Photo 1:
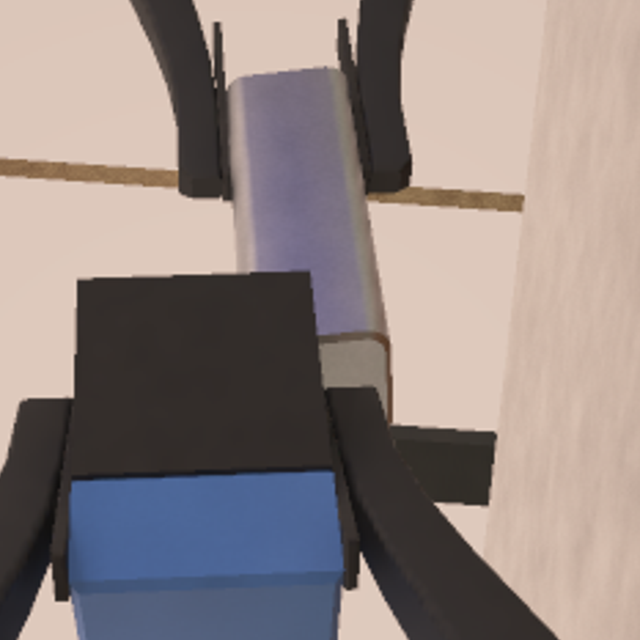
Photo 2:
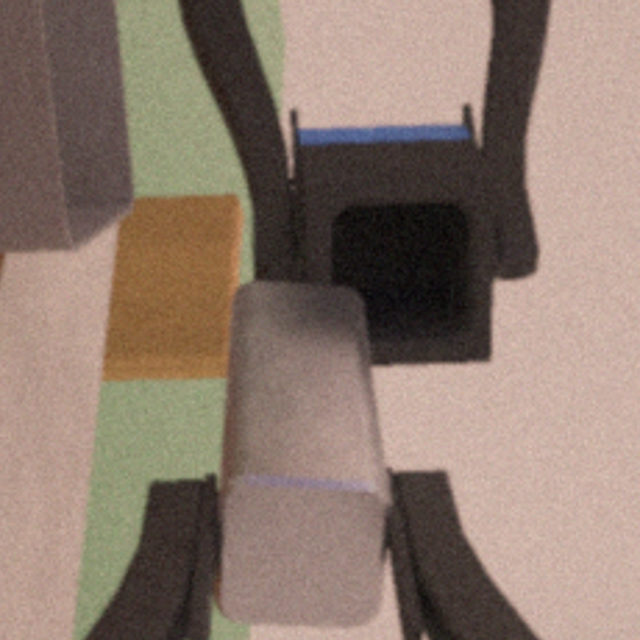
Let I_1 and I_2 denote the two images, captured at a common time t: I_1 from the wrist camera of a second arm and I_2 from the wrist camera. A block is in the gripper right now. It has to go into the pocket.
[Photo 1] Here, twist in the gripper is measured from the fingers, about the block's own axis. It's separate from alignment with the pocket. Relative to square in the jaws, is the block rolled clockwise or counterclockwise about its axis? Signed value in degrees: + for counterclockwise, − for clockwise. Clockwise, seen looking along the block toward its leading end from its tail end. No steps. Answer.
-6

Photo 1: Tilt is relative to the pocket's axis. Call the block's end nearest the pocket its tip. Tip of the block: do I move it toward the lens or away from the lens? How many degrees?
Away from the lens, 4°

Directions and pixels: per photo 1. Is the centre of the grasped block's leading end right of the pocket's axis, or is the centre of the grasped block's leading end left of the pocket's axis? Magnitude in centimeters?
1.53 cm right

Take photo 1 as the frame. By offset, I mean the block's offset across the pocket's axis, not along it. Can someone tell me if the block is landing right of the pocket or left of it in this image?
It's landing right of it.

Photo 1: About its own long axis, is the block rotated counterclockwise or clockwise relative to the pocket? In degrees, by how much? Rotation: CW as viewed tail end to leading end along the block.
6 deg clockwise

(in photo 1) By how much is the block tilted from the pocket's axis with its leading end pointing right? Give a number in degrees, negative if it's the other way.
0

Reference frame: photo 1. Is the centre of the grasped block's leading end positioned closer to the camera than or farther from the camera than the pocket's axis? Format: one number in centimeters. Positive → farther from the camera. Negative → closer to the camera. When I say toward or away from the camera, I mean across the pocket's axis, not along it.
+1.03

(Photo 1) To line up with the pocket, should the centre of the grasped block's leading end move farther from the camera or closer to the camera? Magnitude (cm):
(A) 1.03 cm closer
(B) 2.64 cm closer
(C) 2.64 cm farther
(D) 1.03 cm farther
A

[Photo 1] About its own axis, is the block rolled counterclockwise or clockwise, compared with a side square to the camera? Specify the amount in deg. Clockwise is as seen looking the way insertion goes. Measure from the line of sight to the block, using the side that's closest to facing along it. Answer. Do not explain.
1 deg counterclockwise

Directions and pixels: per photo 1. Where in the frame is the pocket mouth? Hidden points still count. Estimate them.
[197, 356]

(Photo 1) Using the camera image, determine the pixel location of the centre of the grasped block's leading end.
[320, 394]

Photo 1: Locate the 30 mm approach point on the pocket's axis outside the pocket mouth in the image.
[190, 198]

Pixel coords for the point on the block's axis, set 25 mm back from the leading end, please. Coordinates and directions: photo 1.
[306, 273]

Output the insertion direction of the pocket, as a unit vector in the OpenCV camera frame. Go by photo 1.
[0.05, 0.80, -0.59]

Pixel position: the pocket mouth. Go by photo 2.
[401, 275]

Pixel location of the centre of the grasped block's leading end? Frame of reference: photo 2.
[294, 344]

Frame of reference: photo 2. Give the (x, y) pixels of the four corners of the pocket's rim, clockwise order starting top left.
[330, 207], [471, 202], [468, 340], [333, 345]

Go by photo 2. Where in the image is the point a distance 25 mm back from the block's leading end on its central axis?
[297, 414]

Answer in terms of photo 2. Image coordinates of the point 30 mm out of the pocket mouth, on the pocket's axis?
[419, 338]

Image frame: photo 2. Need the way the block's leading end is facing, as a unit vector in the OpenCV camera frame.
[-0.04, -0.55, 0.83]

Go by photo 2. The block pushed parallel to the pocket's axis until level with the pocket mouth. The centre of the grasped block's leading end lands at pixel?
[294, 341]

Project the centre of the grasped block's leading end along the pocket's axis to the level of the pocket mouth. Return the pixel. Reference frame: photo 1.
[321, 401]

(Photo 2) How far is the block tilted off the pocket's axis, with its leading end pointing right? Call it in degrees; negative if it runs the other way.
+1
